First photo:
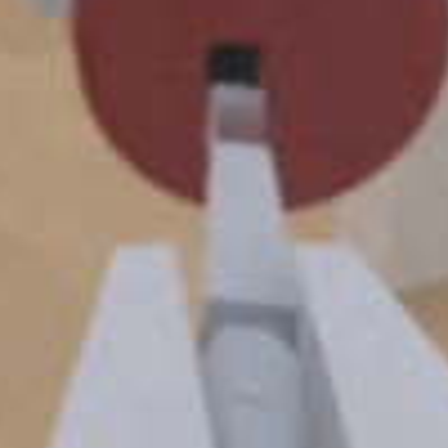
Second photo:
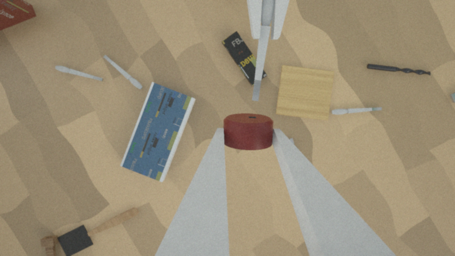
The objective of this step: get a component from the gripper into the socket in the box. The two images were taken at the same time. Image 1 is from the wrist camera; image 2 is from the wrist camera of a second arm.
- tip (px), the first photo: [234, 109]
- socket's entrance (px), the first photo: [234, 68]
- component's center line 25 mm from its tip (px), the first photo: [241, 231]
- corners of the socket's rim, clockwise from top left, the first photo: [207, 43], [262, 42], [260, 94], [206, 94]
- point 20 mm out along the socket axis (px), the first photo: [264, 157]
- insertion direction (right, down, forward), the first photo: [-0.05, -0.37, 0.93]
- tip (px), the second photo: [255, 100]
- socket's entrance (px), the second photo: [252, 117]
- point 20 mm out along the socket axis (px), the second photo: [253, 85]
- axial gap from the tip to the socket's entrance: 10.9 mm
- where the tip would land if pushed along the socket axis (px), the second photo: [254, 117]
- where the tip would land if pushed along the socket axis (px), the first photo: [219, 63]
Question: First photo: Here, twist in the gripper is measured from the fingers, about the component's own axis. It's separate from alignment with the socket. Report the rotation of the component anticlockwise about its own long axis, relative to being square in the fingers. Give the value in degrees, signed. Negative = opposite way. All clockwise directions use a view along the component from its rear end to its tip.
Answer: -6
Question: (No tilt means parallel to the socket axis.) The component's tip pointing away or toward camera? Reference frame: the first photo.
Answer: away
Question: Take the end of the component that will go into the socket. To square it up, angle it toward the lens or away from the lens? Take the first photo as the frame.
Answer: Toward the lens
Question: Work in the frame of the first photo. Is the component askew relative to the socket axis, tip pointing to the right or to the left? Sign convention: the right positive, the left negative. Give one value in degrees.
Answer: 5
